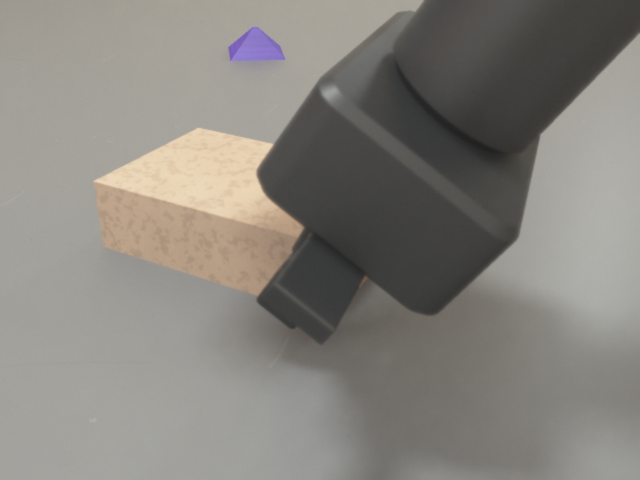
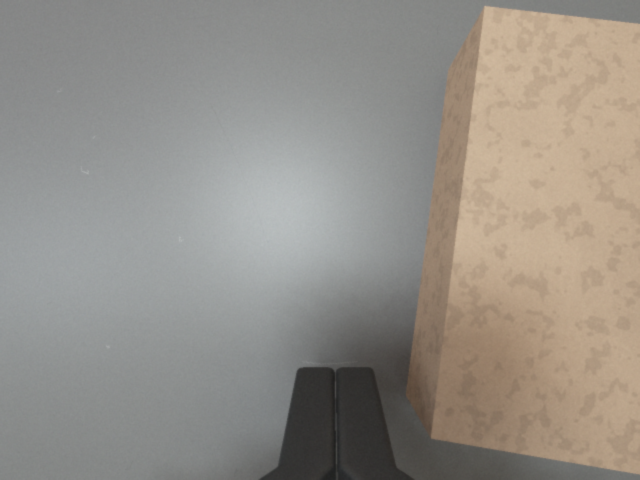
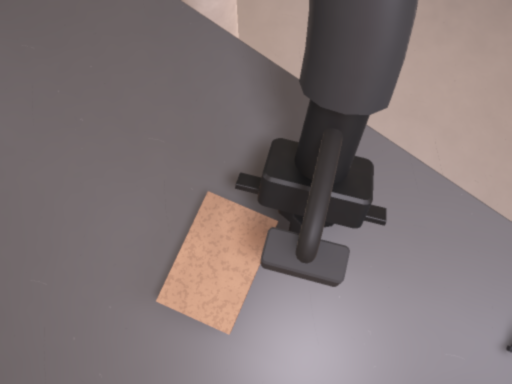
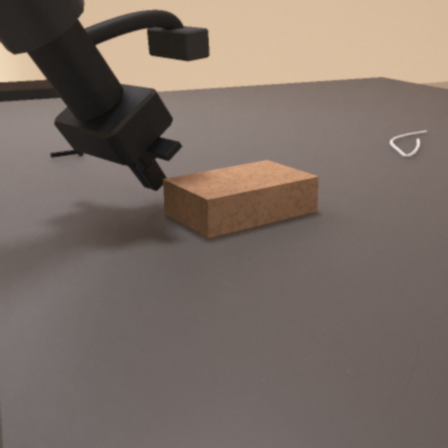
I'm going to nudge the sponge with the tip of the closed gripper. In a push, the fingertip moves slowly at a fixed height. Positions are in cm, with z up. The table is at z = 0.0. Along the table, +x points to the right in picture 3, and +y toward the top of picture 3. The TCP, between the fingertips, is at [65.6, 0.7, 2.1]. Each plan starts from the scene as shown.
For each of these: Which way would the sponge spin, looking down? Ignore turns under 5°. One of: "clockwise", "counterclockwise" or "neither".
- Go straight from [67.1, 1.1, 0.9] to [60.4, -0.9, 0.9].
counterclockwise
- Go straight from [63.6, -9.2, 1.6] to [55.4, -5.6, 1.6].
clockwise
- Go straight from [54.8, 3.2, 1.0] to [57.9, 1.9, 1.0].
clockwise
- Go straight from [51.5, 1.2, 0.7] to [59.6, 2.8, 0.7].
clockwise
